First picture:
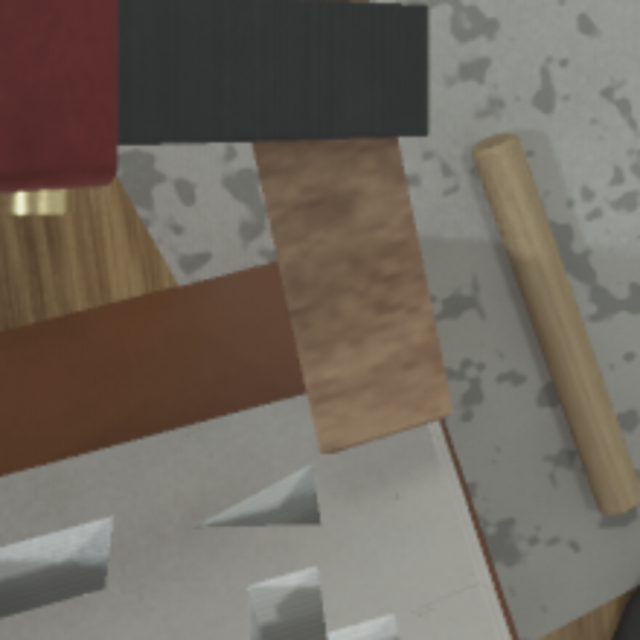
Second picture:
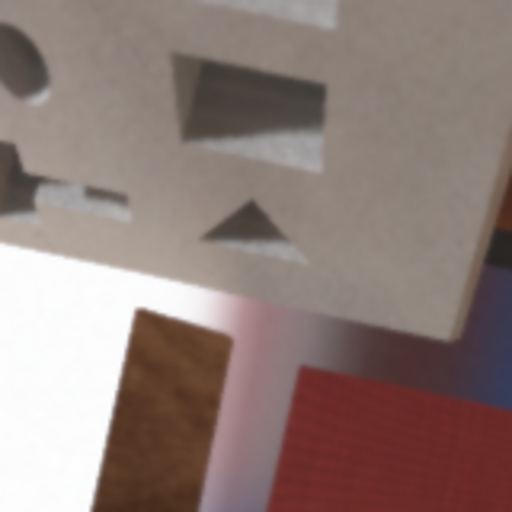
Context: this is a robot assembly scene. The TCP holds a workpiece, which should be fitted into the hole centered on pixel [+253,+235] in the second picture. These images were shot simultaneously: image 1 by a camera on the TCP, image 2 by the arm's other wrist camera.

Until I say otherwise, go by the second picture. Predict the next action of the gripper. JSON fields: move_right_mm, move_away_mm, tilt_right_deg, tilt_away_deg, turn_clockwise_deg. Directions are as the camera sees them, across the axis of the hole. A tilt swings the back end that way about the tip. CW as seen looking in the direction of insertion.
{"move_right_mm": 6.0, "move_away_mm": -12.7, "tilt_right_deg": -3, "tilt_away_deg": -2, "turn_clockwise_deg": 40}
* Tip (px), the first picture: (378, 426)
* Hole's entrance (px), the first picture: (275, 504)
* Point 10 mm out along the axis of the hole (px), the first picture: (250, 413)
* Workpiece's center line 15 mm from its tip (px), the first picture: (346, 277)
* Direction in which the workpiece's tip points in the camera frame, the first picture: [0.17, 0.96, 0.21]
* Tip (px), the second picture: (178, 328)
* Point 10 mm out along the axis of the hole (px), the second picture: (234, 310)
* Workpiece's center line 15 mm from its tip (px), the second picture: (154, 439)
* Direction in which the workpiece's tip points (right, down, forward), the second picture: [0.17, -0.96, 0.21]
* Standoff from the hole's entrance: 8.5 mm
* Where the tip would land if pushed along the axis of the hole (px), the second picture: (193, 268)
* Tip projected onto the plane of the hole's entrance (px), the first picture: (398, 506)
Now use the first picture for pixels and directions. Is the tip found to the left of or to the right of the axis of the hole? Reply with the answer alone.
Right
